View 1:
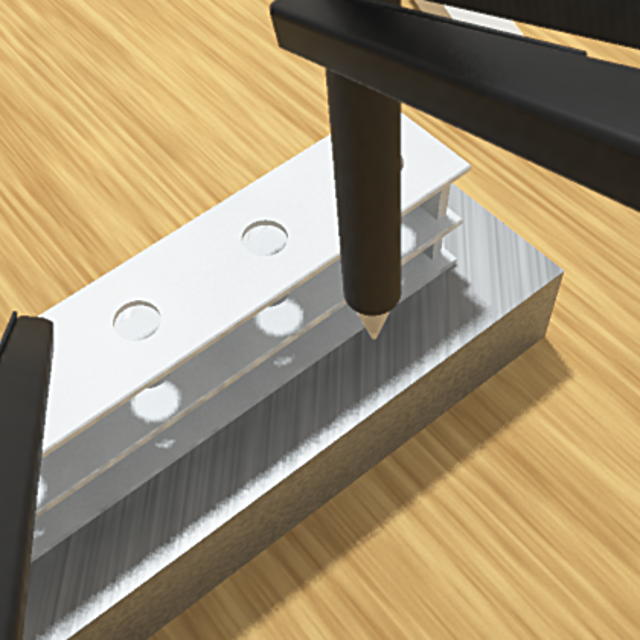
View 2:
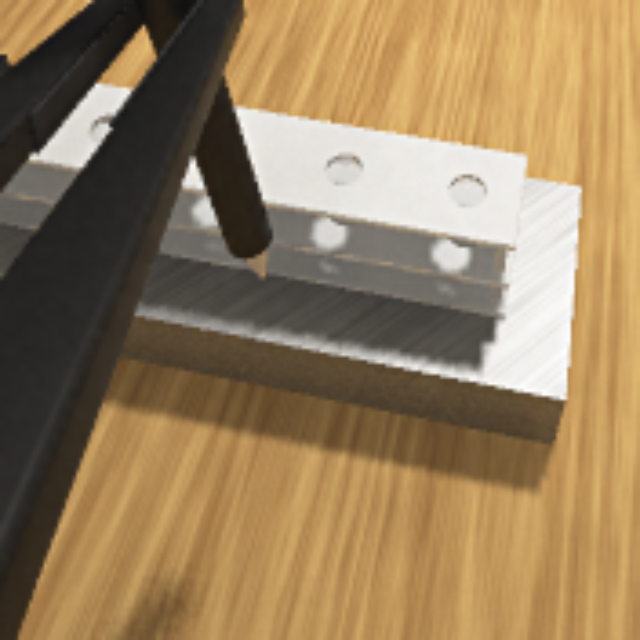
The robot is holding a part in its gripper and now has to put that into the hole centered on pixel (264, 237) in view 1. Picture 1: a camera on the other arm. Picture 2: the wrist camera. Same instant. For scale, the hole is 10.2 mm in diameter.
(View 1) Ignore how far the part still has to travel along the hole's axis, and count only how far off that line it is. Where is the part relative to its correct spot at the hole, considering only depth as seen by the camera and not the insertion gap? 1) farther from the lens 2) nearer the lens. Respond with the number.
2
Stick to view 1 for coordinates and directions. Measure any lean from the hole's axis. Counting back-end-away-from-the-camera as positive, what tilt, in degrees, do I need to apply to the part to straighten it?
3 degrees
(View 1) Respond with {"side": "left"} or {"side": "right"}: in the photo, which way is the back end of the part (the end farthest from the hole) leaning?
{"side": "left"}
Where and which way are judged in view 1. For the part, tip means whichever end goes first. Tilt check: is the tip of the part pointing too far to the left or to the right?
right
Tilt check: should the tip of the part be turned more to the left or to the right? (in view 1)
left
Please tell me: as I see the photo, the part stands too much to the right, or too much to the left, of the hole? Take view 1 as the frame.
Too much to the right
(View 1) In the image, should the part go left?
Yes
